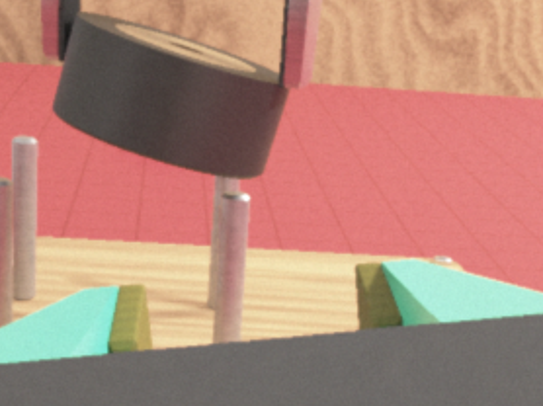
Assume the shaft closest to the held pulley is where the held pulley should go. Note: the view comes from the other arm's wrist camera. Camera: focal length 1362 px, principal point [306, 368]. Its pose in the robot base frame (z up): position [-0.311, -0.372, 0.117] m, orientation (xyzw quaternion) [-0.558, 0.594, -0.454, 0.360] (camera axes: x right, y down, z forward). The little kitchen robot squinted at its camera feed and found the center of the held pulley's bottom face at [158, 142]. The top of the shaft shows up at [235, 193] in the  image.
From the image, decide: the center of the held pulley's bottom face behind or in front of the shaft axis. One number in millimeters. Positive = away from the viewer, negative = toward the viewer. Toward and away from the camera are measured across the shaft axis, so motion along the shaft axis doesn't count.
-3.6
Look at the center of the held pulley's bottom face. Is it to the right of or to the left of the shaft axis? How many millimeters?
left, 16.3 mm
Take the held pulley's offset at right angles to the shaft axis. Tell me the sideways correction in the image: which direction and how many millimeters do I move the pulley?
Right, 16.3 mm
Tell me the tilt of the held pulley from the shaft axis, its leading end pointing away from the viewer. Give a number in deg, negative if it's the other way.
-1
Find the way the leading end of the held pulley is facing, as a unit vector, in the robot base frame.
[-0.01, 0.24, -0.97]
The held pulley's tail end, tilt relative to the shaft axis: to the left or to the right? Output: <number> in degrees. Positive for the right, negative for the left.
14
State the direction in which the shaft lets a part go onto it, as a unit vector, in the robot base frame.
[0.00, 0.00, -1.00]
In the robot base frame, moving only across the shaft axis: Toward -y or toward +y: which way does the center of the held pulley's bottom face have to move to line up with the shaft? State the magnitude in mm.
-y, 16.5 mm
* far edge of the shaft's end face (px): [235, 190]
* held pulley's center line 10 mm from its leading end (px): [172, 94]
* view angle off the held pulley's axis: 81°
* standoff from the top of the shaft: 10.1 mm
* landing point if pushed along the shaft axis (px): [156, 191]
